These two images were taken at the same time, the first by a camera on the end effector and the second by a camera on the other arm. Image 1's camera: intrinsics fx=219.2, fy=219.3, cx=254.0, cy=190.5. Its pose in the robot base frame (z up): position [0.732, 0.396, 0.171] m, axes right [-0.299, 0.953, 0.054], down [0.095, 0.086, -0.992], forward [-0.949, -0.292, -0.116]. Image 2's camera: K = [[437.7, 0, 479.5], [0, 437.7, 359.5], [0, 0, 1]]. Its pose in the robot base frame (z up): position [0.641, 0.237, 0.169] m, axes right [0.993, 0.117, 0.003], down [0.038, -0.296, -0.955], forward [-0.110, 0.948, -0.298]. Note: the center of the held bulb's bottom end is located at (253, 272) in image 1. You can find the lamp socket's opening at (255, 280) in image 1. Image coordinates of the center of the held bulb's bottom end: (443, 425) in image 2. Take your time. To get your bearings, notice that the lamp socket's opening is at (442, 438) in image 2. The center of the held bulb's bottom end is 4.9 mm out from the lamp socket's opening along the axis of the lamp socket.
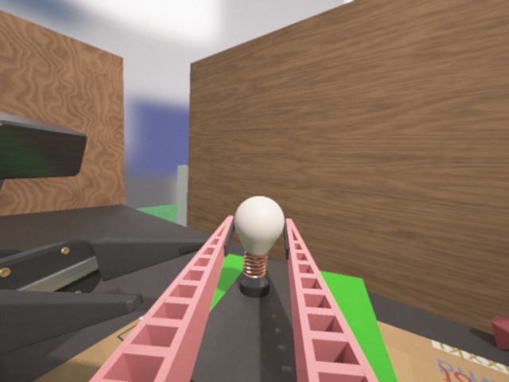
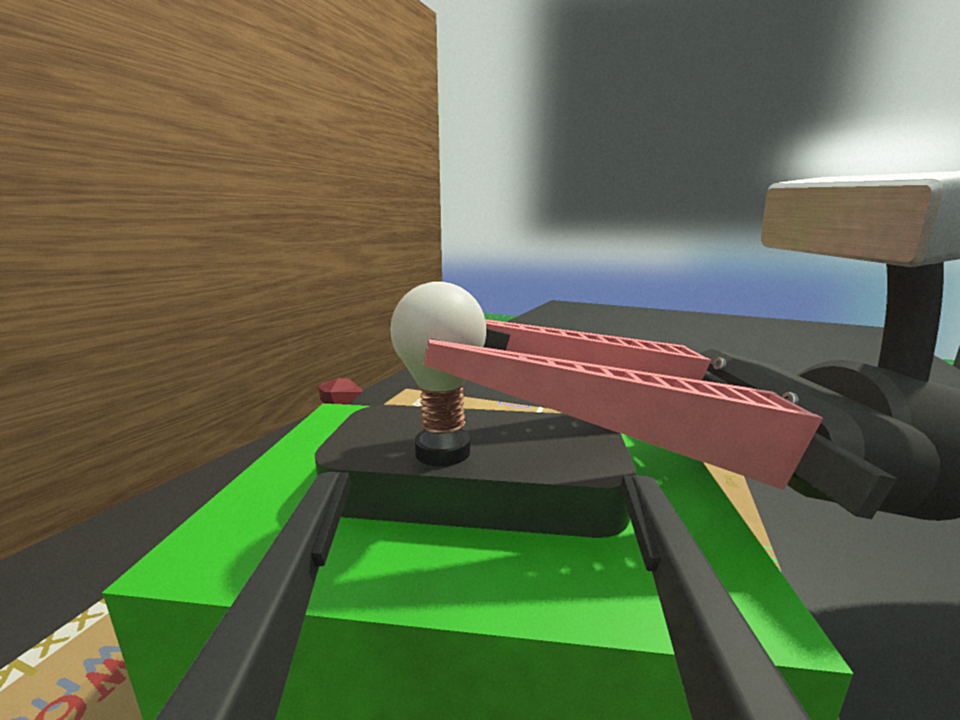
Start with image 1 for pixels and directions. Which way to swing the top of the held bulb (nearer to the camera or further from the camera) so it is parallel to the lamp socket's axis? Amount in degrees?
nearer, 1°
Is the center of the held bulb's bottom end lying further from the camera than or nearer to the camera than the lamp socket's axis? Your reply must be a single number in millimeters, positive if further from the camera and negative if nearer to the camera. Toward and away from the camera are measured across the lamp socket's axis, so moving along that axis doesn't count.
-0.3
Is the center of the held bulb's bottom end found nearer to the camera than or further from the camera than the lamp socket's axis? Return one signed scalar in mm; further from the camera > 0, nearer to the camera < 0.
-0.3
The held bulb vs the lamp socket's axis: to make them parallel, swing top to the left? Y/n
yes
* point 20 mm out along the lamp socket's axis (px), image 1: (256, 248)
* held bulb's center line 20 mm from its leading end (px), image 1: (257, 240)
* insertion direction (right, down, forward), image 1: [-0.05, 0.99, 0.12]
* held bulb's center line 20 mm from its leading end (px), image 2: (440, 365)
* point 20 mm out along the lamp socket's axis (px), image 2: (441, 380)
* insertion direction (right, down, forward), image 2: [0.00, 0.95, 0.30]
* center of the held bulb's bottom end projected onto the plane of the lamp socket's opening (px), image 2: (443, 439)
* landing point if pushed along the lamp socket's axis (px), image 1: (253, 280)
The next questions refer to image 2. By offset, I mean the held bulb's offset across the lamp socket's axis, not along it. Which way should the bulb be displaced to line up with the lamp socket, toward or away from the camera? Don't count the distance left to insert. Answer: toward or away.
away
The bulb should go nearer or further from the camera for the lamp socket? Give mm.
Further, 1.0 mm.
